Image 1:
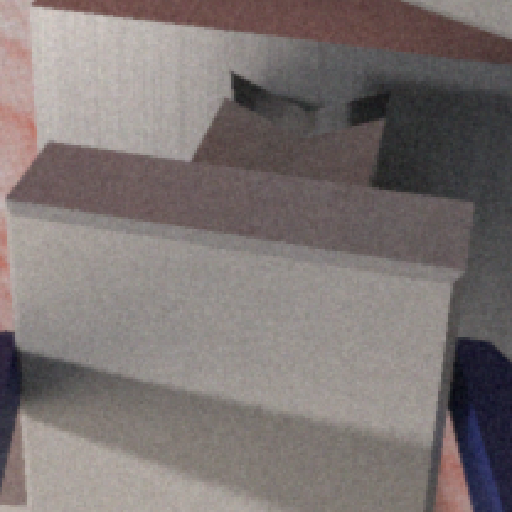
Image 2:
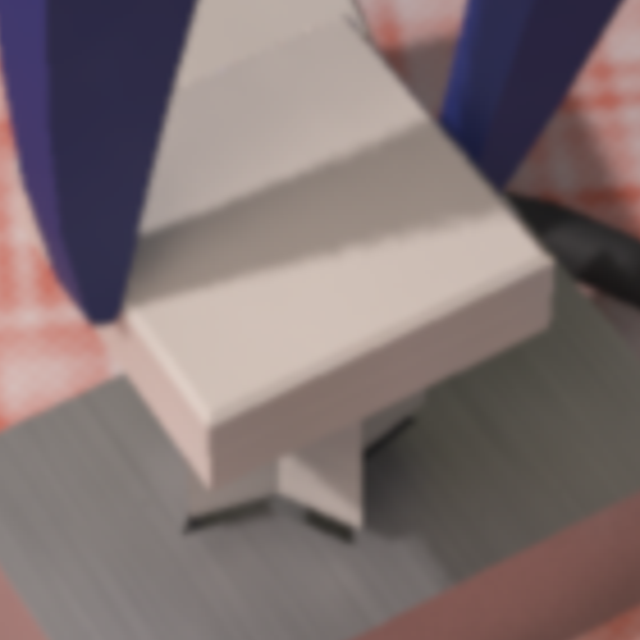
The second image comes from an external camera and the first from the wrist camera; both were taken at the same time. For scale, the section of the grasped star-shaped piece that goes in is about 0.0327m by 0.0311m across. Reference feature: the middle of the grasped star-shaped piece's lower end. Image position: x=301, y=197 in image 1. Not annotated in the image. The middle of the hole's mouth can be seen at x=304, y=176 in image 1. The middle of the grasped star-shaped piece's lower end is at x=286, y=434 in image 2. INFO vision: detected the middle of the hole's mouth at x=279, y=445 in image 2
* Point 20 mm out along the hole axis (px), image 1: x=272, y=262
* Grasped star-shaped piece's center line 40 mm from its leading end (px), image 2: x=280, y=220
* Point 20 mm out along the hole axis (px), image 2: x=277, y=344
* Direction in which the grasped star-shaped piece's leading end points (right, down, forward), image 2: [-0.02, 0.60, 0.80]
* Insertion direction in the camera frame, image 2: [-0.02, 0.60, 0.80]
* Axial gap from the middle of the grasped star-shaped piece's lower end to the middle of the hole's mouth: 3.4 mm
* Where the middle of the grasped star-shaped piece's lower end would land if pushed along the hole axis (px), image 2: x=286, y=451
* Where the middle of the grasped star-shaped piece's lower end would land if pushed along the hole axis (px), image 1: x=305, y=184
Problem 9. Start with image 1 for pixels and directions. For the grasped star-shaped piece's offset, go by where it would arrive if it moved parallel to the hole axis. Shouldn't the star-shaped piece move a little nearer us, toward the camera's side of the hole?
Yes
